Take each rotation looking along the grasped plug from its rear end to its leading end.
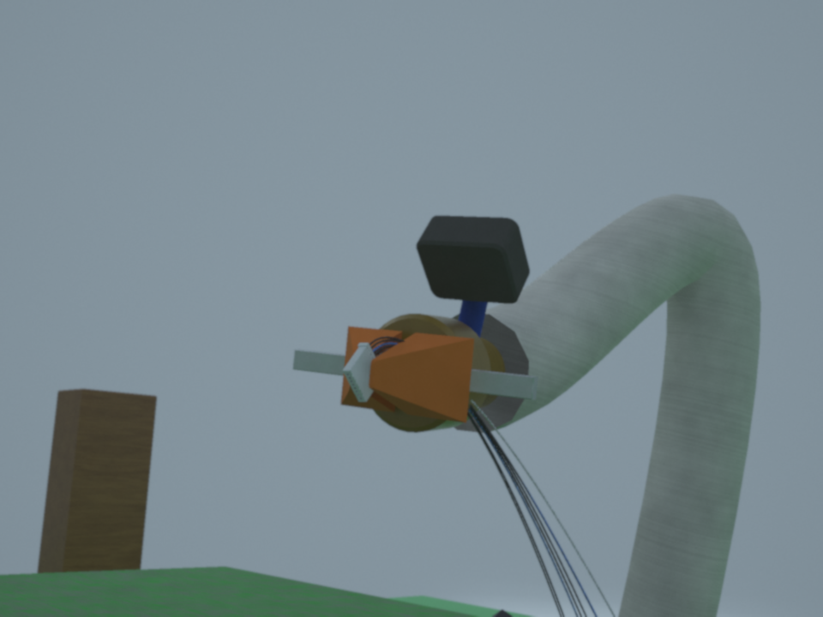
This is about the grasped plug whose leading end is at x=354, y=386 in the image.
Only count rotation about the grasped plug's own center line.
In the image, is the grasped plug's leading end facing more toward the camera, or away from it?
toward

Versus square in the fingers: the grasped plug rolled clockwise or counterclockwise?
clockwise
